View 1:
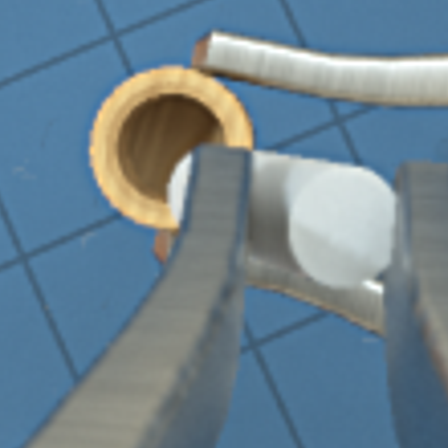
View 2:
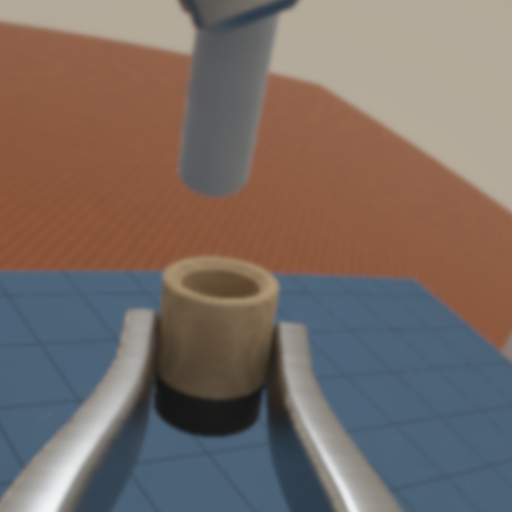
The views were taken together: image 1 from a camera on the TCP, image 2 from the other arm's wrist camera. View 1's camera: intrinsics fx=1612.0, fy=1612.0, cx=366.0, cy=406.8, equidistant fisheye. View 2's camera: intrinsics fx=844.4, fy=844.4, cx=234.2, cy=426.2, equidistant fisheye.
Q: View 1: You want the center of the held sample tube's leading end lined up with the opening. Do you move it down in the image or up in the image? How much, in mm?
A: up, 5 mm
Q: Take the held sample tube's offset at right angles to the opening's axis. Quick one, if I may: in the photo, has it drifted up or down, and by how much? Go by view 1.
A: Down, 5 mm
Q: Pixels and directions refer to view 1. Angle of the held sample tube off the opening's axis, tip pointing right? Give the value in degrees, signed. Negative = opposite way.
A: -20
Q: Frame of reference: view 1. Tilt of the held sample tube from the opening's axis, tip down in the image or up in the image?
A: up
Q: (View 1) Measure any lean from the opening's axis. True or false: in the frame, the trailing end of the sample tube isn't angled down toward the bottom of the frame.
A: False
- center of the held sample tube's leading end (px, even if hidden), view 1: (213, 193)
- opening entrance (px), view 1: (170, 148)
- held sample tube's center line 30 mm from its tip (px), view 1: (307, 217)
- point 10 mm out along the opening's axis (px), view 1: (165, 149)
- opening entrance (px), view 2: (221, 278)
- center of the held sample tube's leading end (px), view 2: (212, 177)
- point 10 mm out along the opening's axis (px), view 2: (227, 226)
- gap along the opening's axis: 21 mm
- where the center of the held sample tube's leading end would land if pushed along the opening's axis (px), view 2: (200, 293)
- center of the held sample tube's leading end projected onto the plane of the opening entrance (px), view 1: (219, 186)
